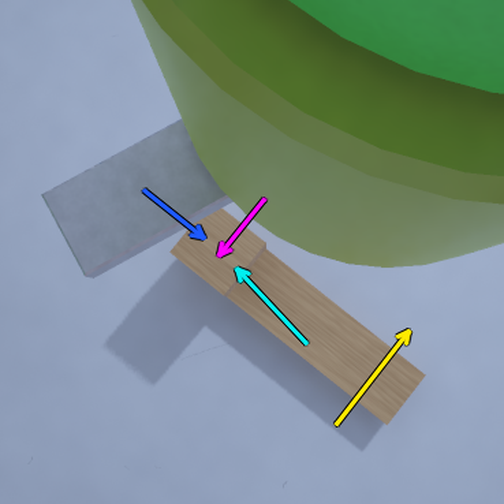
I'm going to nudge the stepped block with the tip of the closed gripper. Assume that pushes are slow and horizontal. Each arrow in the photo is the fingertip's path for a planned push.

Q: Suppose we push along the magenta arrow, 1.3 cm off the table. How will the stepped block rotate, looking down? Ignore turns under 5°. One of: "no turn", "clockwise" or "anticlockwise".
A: anticlockwise
